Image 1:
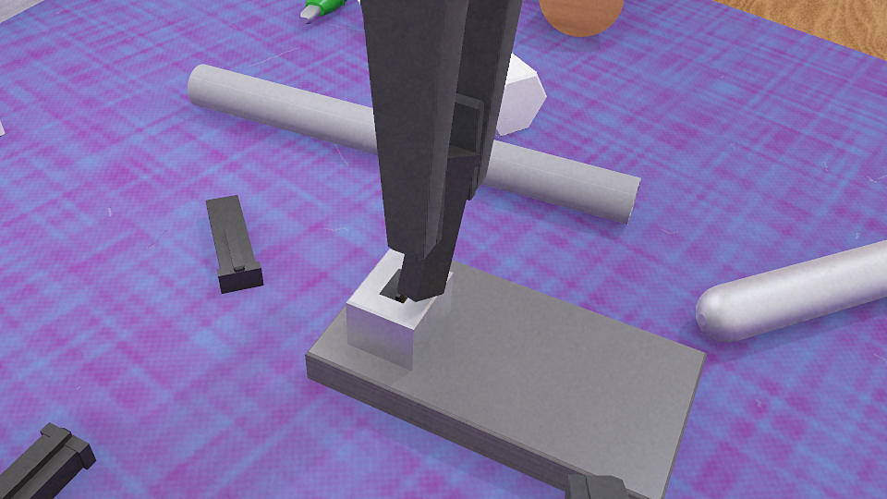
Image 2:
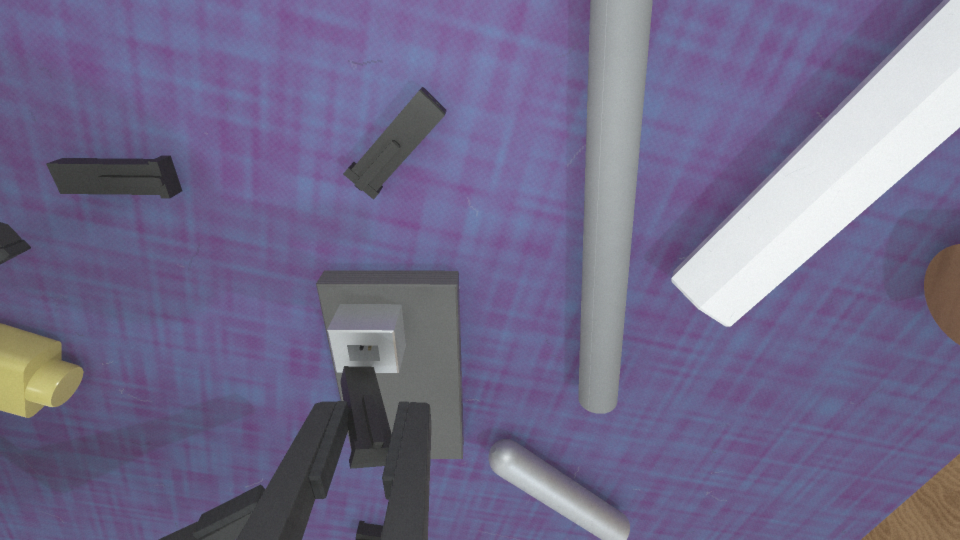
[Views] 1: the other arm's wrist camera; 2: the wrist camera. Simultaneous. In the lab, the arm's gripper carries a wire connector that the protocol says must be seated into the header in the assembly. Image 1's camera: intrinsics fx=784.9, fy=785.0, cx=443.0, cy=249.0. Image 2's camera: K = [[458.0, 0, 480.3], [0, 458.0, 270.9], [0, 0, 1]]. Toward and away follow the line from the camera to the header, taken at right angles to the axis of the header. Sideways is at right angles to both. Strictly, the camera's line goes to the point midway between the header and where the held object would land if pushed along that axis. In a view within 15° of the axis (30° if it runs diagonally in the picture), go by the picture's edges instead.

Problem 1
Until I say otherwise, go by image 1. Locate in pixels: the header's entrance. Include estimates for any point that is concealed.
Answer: [401, 285]
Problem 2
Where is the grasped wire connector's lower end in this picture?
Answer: [420, 293]
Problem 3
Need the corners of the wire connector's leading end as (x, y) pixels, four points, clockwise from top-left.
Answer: [396, 291], [424, 283], [443, 295], [415, 303]
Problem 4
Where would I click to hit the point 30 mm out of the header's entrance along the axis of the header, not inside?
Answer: [404, 141]
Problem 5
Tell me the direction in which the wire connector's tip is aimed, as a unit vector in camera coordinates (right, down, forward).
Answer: [-0.21, 0.90, 0.38]
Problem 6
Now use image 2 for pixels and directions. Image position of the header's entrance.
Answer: [363, 353]
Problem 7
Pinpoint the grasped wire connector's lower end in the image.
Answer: [356, 373]
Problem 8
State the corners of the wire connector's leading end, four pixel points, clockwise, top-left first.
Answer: [343, 365], [373, 366], [369, 380], [340, 380]
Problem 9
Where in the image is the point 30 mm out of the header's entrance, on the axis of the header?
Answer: [324, 462]
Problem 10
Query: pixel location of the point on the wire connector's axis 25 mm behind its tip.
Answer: [374, 456]
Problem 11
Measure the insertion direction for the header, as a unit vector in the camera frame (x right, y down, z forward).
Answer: [0.01, -0.50, 0.87]
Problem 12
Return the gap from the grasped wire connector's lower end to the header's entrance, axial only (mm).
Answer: 1.9 mm
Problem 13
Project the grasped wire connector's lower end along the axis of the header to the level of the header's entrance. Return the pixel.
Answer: [358, 367]
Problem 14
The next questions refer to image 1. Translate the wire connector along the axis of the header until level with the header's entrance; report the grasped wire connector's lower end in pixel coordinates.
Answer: [419, 301]
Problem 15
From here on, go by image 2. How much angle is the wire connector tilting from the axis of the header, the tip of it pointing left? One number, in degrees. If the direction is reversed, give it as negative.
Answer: 20
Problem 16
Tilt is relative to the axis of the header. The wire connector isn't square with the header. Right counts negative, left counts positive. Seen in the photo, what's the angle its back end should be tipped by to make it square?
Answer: 20°
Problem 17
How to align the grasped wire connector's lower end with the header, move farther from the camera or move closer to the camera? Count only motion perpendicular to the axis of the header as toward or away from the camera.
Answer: closer
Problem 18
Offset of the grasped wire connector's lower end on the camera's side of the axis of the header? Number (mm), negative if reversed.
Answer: -4.9
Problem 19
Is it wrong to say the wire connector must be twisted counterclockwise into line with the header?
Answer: No
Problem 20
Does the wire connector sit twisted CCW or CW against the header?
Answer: It sits twisted 19° CW.
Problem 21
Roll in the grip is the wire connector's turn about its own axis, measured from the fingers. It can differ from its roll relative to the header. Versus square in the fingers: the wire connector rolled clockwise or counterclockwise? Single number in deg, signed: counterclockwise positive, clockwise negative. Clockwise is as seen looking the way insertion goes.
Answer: -19
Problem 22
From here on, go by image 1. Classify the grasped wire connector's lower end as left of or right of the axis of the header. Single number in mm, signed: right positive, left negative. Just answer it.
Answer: 3.3
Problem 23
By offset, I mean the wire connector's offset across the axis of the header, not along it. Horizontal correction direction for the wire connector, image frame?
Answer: left
